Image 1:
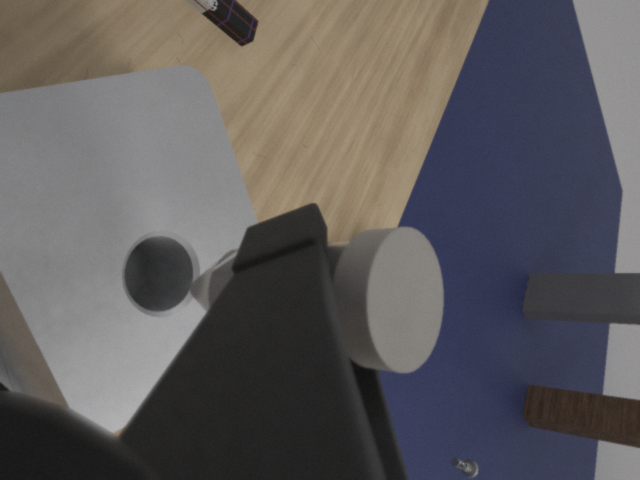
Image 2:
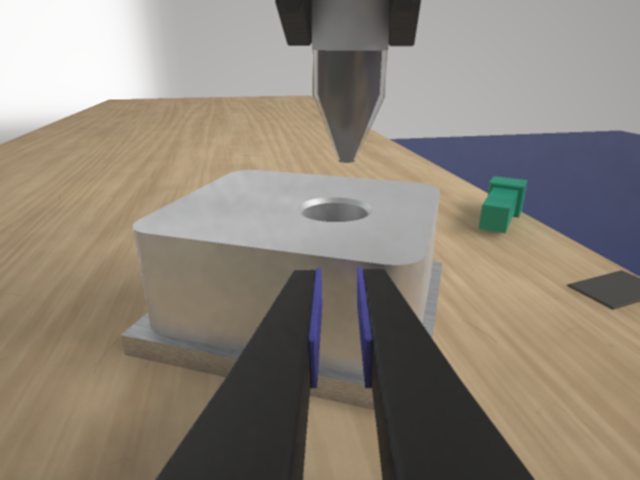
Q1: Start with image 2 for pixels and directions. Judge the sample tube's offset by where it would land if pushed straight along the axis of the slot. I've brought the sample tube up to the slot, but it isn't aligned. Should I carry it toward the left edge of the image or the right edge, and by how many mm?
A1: The left edge, 4 mm
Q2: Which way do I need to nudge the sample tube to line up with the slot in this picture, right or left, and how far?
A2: Left, 4 mm
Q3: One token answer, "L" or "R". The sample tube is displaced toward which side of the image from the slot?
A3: R
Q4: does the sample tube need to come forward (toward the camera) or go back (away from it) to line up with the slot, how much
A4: back, 3 mm
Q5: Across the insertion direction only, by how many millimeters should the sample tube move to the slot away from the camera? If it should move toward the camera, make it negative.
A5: +3 mm
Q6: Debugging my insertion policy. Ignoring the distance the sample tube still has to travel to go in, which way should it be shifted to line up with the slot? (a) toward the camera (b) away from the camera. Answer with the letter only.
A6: b
